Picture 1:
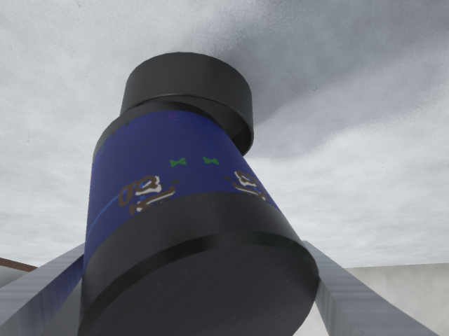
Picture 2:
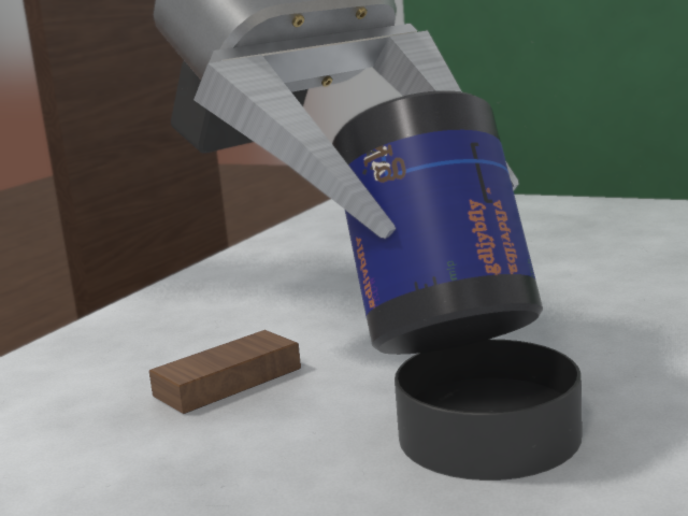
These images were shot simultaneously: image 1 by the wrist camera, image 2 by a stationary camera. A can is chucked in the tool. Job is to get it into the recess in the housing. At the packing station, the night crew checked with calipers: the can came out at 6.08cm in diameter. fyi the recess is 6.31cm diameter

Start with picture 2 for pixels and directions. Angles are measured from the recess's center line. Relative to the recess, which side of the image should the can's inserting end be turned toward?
Left
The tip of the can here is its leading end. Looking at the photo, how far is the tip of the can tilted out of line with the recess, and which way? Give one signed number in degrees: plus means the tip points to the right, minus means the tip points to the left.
10°
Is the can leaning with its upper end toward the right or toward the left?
Its upper end is leaning toward the left.
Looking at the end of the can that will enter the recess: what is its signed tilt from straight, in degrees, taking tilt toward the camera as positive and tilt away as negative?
31°
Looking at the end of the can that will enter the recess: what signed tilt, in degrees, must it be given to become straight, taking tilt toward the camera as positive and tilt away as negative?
-31°
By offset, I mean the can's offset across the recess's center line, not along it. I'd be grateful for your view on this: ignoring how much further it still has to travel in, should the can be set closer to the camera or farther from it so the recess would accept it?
farther
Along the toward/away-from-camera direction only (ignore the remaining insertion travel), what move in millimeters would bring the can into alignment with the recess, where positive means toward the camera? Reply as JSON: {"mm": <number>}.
{"mm": -3.2}
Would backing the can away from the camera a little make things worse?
No
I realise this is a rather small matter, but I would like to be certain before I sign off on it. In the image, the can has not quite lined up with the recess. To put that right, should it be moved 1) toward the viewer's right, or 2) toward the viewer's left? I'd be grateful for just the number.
1
